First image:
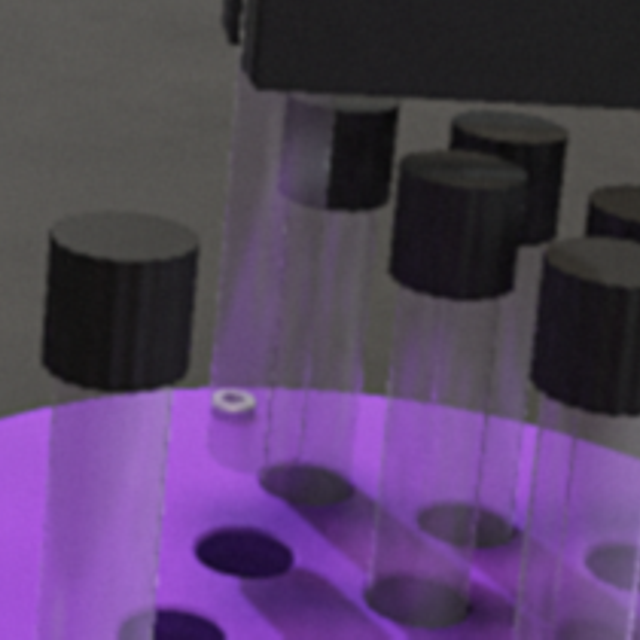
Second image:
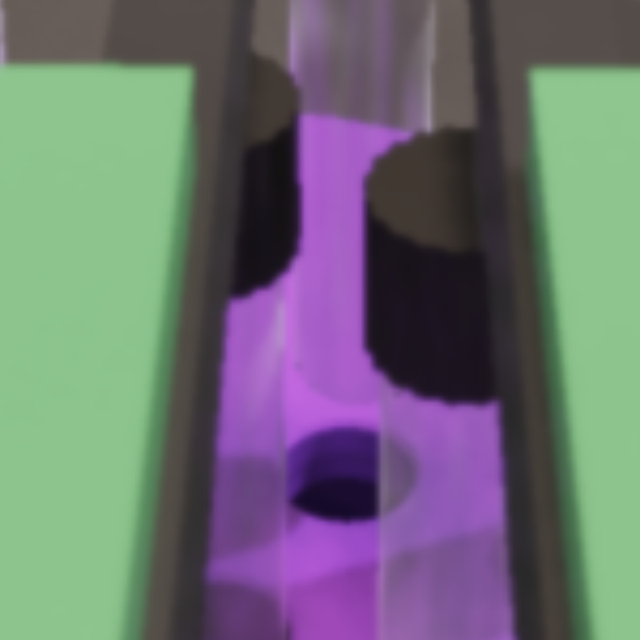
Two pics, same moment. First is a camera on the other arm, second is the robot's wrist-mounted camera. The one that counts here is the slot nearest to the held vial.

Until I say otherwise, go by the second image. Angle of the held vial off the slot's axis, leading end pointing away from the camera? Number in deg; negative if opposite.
0
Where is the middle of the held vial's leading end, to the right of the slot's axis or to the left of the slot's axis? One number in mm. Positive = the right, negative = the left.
1
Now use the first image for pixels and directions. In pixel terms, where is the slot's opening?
[245, 551]
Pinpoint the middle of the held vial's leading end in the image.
[252, 455]
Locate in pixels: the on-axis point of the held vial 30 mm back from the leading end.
[277, 185]
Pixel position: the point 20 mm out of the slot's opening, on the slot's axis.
[261, 375]
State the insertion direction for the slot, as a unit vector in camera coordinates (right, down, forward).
[-0.08, 0.98, 0.16]
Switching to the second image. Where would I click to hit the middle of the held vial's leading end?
[359, 364]
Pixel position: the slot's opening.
[346, 469]
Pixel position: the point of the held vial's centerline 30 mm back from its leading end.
[361, 34]
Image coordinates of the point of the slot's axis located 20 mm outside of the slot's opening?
[347, 264]
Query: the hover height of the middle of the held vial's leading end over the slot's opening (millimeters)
11 mm
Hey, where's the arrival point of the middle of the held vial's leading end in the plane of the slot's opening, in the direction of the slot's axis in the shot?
[358, 469]
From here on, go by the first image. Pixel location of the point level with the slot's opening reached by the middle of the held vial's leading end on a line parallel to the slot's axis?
[244, 547]
